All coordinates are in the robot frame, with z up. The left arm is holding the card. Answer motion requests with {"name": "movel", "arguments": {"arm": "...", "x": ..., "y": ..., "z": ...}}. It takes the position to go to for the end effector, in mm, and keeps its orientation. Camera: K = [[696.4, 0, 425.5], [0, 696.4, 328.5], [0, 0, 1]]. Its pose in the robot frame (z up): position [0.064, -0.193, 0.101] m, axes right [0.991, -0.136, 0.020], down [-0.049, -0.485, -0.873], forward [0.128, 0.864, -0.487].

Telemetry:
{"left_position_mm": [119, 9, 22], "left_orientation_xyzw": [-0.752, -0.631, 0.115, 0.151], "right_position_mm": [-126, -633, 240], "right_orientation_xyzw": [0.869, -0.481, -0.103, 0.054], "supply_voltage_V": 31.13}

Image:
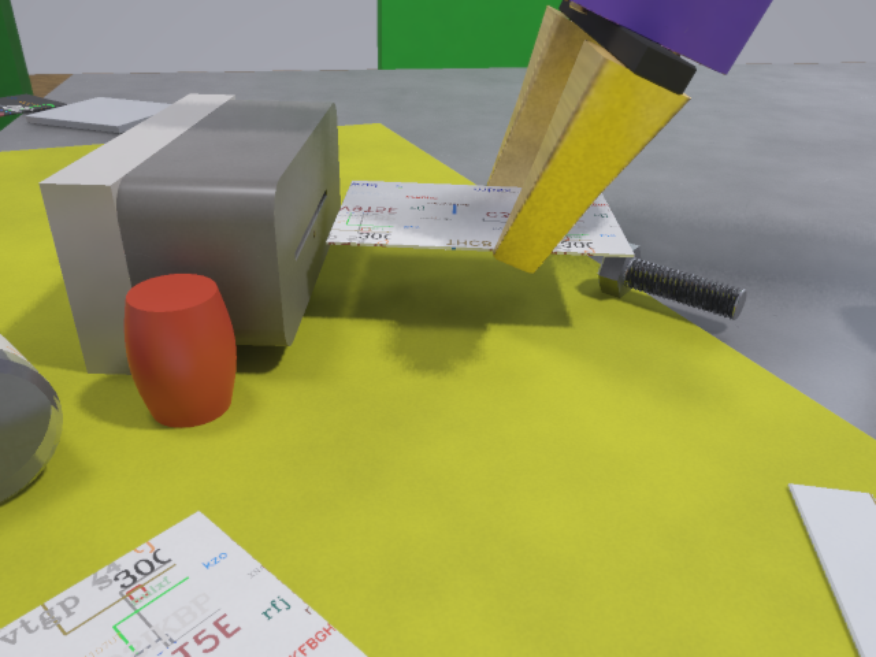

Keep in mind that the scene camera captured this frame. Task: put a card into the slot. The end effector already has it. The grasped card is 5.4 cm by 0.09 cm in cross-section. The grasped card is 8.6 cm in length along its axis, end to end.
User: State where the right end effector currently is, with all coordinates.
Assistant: [-126, -633, 240]
